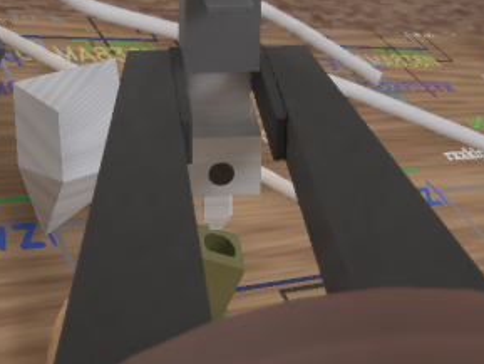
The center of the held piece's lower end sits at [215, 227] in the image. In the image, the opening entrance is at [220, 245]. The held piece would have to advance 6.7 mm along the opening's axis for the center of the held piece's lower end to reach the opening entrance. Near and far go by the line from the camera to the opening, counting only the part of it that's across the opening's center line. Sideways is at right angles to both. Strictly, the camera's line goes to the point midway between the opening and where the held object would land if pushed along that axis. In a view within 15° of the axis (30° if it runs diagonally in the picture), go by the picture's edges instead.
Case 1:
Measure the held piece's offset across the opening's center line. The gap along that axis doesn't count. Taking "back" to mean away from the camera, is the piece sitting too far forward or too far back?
too far forward

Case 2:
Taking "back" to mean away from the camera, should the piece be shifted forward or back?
back

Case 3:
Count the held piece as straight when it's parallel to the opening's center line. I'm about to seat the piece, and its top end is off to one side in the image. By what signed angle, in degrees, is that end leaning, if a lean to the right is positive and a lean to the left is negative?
-20°

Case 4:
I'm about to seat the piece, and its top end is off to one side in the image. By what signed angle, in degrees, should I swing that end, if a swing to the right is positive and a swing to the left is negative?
20°

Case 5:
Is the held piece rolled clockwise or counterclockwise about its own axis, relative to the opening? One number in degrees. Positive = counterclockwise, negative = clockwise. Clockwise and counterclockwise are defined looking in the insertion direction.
0

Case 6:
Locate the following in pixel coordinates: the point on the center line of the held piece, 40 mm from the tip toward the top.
[217, 46]

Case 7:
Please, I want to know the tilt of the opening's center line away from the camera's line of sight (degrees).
54°

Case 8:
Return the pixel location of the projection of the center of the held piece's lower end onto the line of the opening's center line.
[232, 220]

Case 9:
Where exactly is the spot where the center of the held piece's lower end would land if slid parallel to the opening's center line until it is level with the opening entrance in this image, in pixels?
[203, 252]

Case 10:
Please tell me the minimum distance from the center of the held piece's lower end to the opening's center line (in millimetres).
5.3 mm

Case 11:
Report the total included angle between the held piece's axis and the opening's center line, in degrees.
21°
